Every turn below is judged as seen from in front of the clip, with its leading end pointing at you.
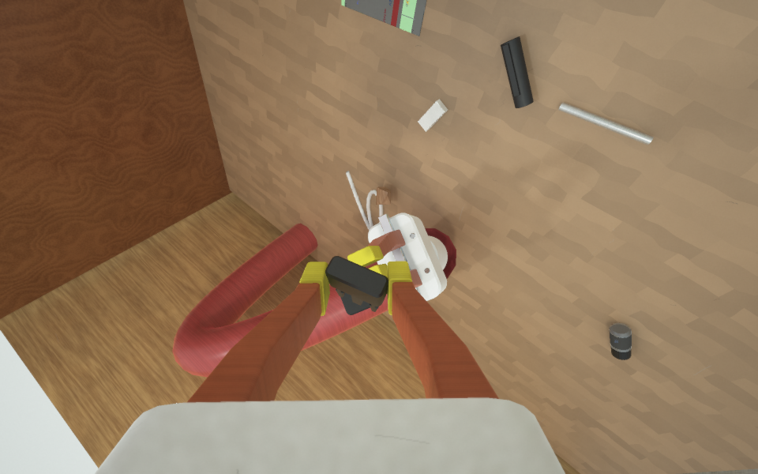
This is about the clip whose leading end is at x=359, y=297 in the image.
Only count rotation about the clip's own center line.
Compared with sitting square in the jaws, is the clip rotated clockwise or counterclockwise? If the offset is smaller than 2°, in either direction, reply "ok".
Counterclockwise
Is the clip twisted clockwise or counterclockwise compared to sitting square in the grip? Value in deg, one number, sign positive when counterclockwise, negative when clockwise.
+25
